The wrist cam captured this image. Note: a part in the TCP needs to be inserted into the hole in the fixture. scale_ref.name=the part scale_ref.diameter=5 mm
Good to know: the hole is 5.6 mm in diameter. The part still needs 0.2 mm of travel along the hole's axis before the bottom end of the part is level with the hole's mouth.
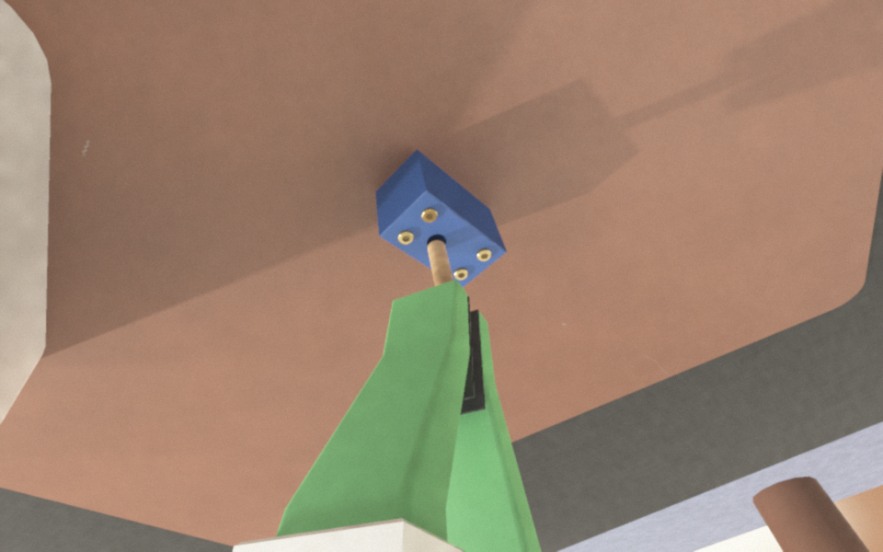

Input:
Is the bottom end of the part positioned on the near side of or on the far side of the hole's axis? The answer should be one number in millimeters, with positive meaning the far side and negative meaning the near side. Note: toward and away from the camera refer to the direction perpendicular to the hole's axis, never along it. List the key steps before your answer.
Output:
Leading end at [436, 245], hole at [436, 242]
Gap along the axis ≈ 0.2 mm
Pushed straight in, it lands at [435, 245]
Its miss has a component of 3.1 px to the far side
Scale that way ≈ 2.73 px/mm
Offset = 3.1 / 2.73 = 1.1 mm
Final answer: 1.1
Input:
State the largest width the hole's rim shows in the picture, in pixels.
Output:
20
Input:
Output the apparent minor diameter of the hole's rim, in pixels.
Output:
15
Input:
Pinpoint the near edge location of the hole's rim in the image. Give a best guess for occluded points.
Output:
[434, 234]
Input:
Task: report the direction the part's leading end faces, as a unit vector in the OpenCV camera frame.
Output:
[-0.15, -0.68, 0.72]
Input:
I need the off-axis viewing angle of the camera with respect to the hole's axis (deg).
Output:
39
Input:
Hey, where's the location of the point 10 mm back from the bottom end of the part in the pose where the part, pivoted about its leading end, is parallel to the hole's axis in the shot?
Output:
[441, 269]
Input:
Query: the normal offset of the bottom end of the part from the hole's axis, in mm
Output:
1.2
